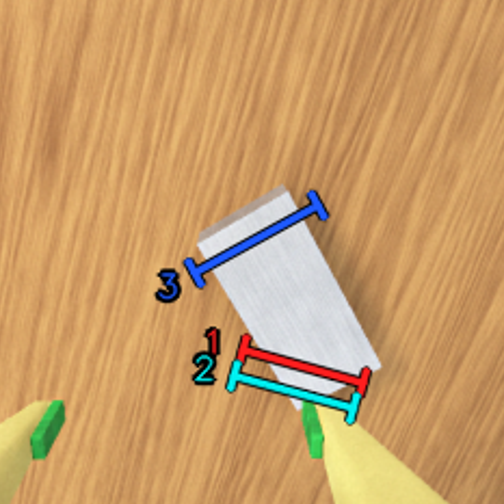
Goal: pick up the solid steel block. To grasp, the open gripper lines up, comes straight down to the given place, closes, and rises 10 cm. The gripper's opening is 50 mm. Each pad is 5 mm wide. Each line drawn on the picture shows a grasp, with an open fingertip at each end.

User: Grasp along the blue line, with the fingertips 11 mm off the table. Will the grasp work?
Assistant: Yes
